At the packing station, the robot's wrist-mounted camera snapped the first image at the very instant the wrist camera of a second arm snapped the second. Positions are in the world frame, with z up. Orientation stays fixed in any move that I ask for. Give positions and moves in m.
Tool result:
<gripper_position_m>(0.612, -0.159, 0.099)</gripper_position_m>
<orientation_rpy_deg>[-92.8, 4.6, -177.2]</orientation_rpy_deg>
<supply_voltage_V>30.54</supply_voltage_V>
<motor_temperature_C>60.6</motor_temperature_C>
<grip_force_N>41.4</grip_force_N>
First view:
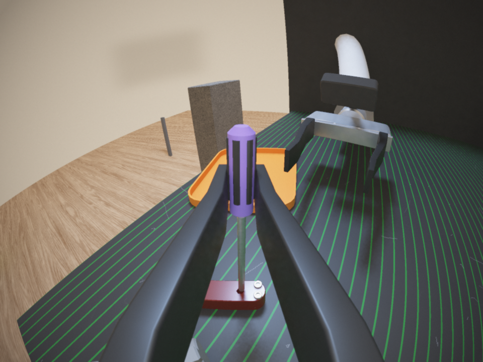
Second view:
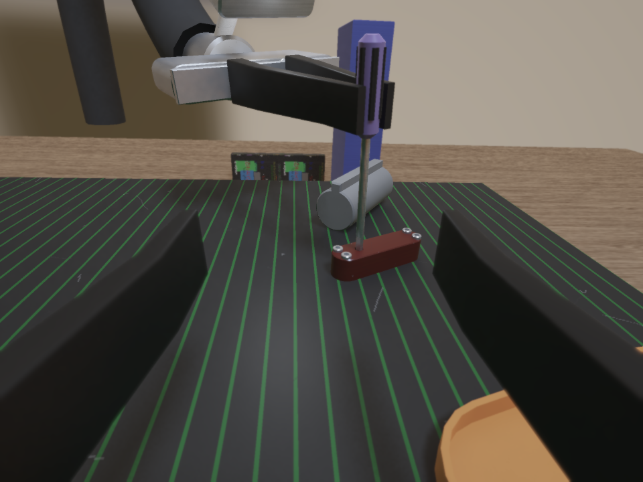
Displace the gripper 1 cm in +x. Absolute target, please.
(0.622, -0.159, 0.099)
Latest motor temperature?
60.6 C
